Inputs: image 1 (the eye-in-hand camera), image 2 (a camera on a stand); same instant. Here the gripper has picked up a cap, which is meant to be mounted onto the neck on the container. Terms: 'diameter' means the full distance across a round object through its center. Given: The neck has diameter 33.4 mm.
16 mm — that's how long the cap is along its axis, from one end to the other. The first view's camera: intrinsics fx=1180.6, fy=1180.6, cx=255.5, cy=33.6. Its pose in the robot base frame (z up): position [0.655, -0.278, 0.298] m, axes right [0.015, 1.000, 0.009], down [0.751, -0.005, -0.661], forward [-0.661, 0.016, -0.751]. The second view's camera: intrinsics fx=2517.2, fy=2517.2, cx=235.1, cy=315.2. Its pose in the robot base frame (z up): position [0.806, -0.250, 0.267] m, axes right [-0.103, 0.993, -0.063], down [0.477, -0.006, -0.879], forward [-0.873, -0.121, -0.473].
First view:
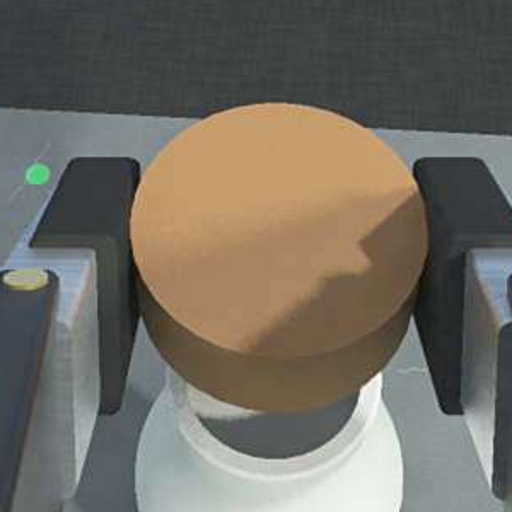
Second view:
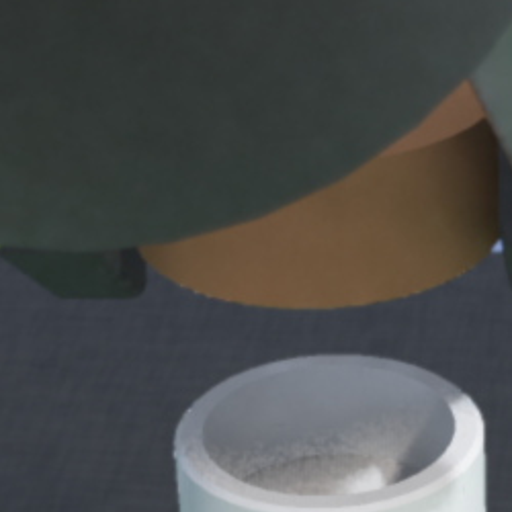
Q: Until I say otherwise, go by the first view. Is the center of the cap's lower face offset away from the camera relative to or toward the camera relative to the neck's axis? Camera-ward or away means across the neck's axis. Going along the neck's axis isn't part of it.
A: away
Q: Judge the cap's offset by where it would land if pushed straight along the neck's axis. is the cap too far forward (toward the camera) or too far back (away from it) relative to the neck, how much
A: too far back, 2 mm
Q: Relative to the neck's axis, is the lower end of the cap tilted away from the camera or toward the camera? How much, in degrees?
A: 0°
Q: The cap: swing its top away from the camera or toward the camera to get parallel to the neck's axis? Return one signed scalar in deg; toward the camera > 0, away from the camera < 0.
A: 0
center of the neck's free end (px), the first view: (273, 371)
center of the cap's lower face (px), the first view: (275, 280)
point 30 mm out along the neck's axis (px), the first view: (277, 272)
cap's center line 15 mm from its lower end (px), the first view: (279, 222)
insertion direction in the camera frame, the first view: [-0.01, 0.66, 0.75]
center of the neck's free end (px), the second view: (328, 427)
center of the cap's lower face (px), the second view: (319, 222)
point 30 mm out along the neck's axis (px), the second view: (314, 176)
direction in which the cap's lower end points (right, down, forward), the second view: [0.05, 0.88, 0.47]
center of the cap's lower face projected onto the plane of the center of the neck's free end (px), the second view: (329, 416)
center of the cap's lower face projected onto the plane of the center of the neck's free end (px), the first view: (272, 357)
